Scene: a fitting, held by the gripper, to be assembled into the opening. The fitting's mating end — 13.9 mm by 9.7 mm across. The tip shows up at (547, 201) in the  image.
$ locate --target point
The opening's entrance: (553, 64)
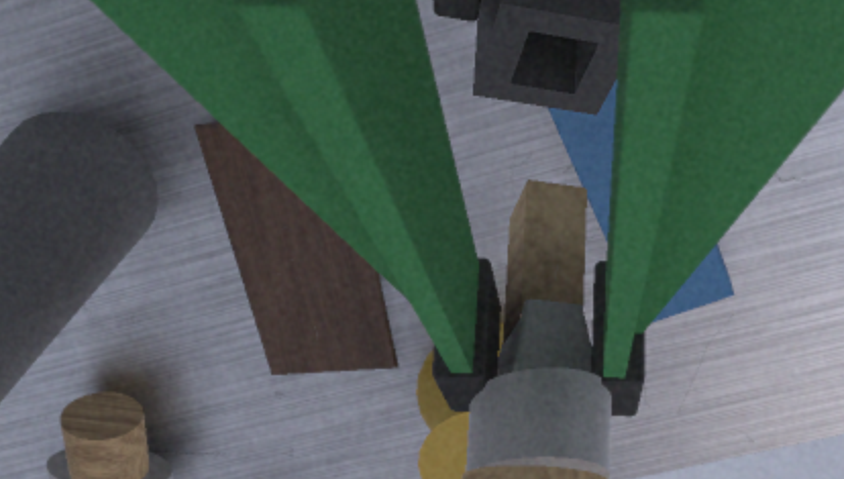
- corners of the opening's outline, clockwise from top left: (529, 31), (599, 43), (574, 94), (510, 83)
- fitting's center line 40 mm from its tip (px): (537, 442)
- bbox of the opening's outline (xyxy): [510, 31, 599, 94]
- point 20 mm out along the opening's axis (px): (548, 172)
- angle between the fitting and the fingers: 90 degrees
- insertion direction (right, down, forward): [0.04, -0.97, 0.25]
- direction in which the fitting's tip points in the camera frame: [0.04, -0.97, 0.25]
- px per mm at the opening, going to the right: 5.9
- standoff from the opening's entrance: 25.1 mm
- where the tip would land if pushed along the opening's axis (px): (552, 64)
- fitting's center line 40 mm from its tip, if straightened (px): (537, 442)
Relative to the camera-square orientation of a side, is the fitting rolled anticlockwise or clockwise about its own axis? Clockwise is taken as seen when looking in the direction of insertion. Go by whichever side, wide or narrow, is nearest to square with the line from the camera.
clockwise
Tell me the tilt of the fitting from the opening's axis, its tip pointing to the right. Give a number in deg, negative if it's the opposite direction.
0
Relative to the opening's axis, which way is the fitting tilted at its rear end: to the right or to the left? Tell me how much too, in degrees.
0 degrees
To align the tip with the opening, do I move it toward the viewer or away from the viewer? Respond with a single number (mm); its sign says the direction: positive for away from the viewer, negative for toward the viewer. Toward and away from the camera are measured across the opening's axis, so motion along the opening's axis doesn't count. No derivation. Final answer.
-0.1
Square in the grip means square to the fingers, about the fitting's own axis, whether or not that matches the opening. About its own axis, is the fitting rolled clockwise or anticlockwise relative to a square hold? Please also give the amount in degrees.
clockwise, 15 degrees
